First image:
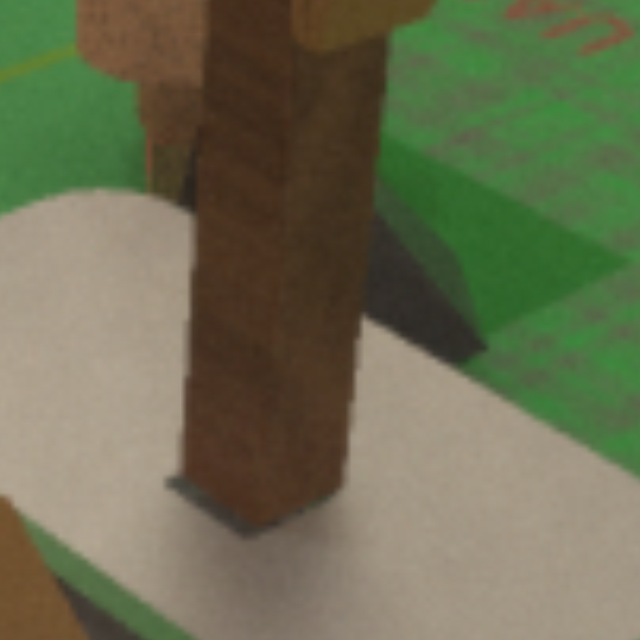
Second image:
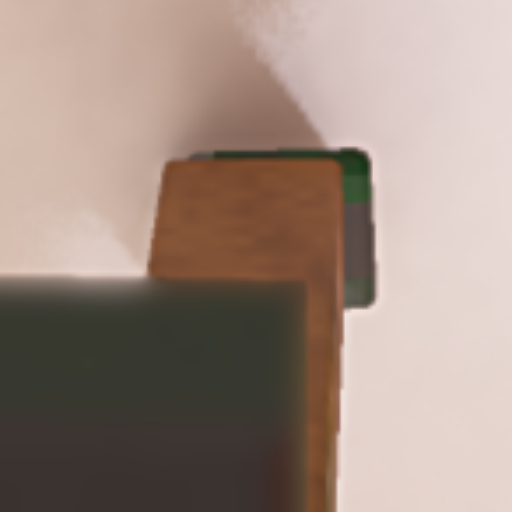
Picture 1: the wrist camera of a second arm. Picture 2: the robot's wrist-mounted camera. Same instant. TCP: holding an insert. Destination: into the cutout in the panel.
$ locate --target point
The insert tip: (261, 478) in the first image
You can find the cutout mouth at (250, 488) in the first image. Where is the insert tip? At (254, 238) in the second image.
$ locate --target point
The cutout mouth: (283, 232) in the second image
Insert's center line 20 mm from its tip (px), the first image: (276, 303)
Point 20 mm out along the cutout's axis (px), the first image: (263, 313)
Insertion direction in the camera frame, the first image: [-0.03, 0.79, 0.61]
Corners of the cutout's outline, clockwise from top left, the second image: (184, 152), (370, 147), (378, 308), (198, 313)
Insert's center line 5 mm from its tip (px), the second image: (251, 276)
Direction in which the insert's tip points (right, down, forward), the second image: [-0.01, -0.58, 0.82]
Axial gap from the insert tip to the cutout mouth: 0.1 mm
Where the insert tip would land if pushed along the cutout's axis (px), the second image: (254, 237)
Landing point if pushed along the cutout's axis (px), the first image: (261, 479)
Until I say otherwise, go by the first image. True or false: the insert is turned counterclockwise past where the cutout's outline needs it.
False
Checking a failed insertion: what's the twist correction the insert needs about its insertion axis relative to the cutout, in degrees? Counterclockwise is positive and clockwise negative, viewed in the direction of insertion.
1.9°
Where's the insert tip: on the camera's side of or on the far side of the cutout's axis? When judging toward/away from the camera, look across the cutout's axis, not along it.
Far side
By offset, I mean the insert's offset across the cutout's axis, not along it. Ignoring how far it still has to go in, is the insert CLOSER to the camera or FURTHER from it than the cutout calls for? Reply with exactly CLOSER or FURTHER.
FURTHER
